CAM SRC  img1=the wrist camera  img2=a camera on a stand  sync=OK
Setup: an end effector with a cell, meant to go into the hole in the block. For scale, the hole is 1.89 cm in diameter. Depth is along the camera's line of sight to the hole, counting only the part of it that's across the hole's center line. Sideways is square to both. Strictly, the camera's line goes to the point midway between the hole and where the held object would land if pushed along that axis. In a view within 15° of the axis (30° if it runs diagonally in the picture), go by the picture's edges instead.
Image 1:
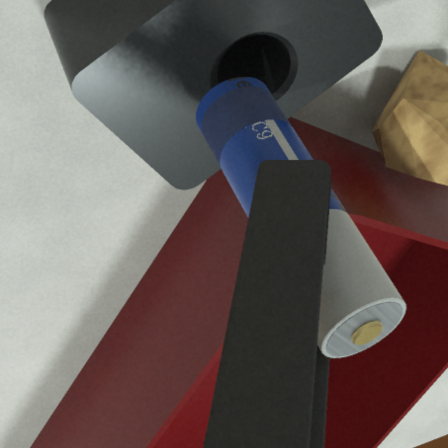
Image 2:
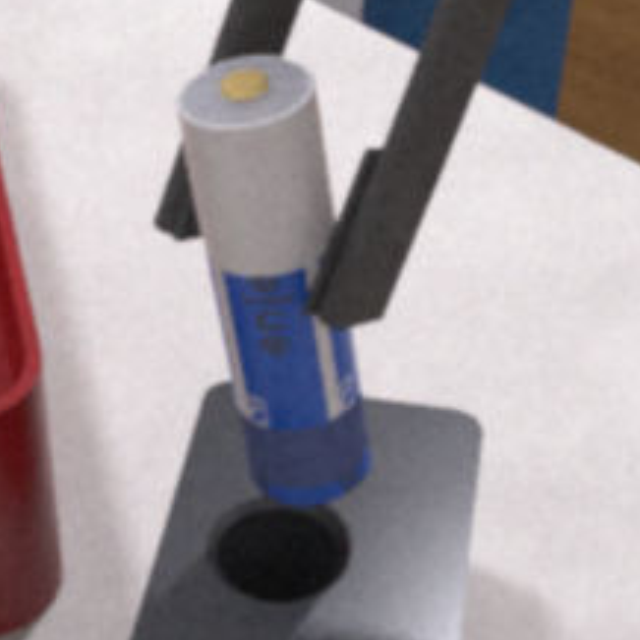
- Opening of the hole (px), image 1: x=256, y=72
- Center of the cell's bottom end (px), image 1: x=232, y=106
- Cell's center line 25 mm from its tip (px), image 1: x=277, y=182
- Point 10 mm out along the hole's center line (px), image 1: x=271, y=93
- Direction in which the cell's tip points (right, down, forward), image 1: [-0.48, -0.72, 0.51]
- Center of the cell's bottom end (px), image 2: x=311, y=465
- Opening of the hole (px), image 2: x=278, y=548
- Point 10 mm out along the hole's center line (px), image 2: x=279, y=502
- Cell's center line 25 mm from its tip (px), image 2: x=287, y=334
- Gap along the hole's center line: 9.2 mm
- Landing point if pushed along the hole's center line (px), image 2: x=309, y=507
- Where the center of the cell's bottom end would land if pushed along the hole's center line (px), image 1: x=219, y=86
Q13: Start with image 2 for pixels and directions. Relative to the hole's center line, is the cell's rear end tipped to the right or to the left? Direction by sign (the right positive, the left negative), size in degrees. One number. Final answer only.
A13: -9
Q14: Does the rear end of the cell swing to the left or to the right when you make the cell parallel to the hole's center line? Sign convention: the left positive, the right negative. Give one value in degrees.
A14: -9
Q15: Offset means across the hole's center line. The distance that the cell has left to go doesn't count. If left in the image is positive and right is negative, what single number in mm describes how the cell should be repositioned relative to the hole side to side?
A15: +4.4 mm
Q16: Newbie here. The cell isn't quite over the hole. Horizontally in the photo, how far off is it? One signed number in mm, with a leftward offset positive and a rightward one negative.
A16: -4.4 mm
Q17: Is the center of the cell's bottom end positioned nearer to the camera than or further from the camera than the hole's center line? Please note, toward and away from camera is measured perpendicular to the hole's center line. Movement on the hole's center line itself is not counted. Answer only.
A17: Further
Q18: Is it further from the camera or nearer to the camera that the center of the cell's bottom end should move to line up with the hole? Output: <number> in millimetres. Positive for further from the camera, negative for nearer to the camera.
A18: -8.5
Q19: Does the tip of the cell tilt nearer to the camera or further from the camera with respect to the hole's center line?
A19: Nearer
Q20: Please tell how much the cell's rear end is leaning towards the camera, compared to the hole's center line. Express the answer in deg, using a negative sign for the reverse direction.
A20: -4
